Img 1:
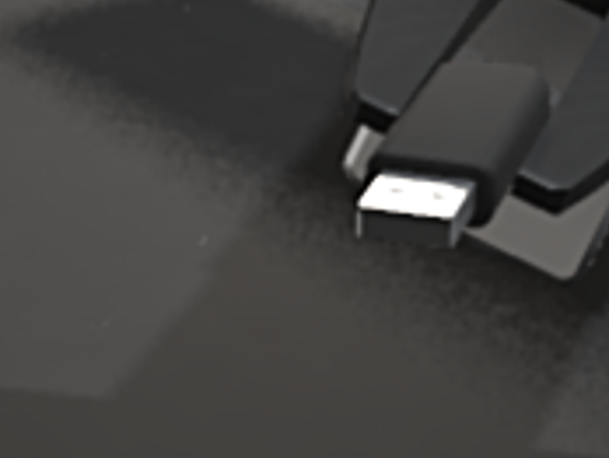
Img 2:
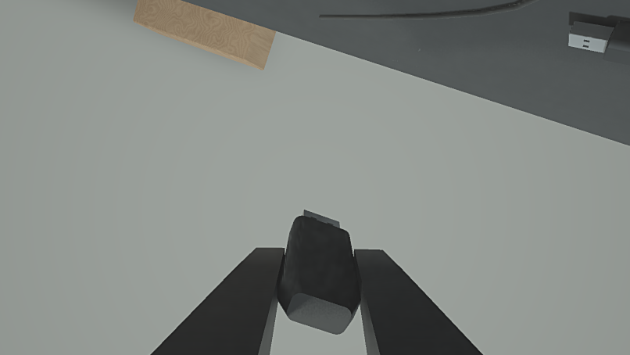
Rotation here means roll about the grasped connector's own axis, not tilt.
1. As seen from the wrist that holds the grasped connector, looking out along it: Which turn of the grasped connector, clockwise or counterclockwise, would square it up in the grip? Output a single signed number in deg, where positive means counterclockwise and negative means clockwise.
+19
